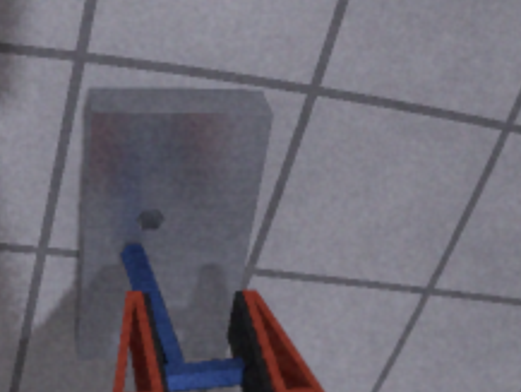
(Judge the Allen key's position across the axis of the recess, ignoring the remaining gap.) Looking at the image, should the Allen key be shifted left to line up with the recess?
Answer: No

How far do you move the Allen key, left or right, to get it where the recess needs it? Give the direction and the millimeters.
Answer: 4.7 mm right

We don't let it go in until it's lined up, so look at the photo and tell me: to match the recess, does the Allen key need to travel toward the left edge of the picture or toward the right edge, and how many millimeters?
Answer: Toward the right edge, 4.7 mm

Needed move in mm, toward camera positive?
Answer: 6.4 mm

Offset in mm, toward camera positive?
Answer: -6.4 mm

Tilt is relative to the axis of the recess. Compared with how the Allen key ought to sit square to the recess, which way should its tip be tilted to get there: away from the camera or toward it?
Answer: Away from the camera

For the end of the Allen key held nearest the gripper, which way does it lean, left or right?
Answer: right

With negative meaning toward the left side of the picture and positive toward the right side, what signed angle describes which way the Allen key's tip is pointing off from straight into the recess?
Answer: -6°
